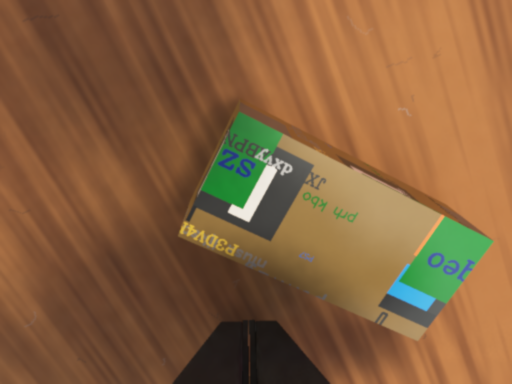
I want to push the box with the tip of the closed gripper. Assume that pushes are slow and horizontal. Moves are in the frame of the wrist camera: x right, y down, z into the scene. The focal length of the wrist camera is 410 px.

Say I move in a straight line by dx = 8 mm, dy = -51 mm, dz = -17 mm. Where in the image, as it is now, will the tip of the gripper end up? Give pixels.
(279, 148)

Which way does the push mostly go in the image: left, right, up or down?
up

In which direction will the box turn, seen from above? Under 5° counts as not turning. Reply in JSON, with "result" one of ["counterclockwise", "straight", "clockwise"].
{"result": "clockwise"}

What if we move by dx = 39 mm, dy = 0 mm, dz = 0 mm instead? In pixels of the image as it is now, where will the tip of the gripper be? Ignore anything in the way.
(385, 334)

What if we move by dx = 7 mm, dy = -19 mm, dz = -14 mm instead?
(275, 278)
